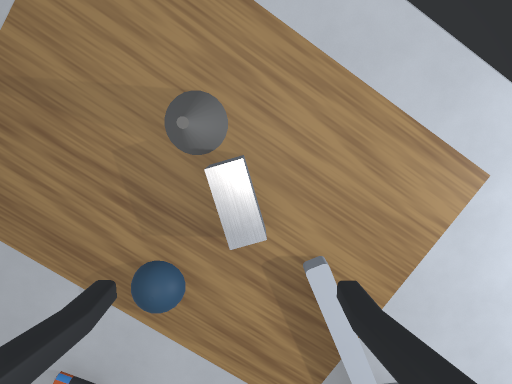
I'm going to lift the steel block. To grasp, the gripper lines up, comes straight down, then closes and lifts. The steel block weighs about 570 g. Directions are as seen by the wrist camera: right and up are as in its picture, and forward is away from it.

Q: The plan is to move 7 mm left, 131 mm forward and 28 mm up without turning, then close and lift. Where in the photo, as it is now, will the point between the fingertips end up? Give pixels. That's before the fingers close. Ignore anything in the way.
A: (232, 206)

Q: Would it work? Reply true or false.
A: false

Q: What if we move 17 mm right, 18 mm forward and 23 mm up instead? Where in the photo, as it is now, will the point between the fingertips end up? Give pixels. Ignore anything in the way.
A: (267, 229)

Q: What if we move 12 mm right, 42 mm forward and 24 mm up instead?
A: (256, 223)
